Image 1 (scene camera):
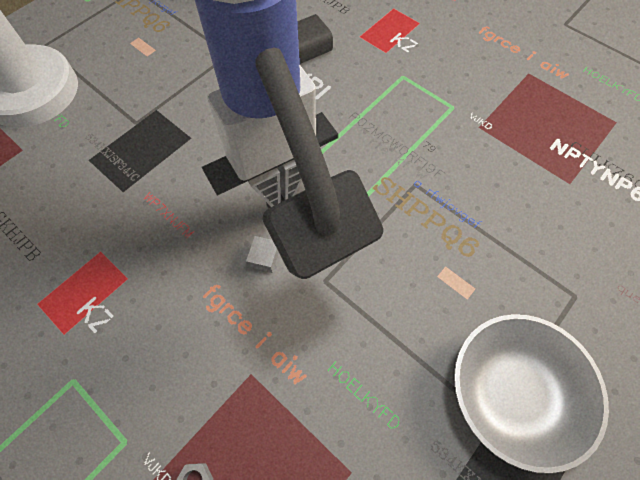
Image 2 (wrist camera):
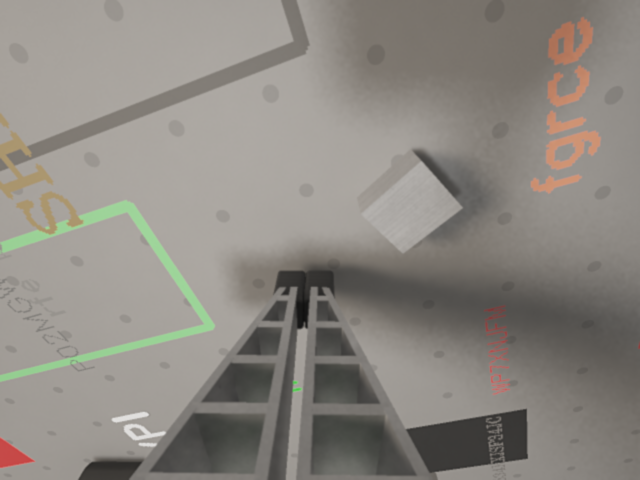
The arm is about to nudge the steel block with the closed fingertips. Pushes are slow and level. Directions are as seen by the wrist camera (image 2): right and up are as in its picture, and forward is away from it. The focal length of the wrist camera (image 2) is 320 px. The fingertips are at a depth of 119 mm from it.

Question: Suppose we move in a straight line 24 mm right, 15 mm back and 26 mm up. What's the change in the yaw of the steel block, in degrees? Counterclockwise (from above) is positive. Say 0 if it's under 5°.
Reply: -14

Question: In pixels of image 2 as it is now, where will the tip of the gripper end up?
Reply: [377, 210]
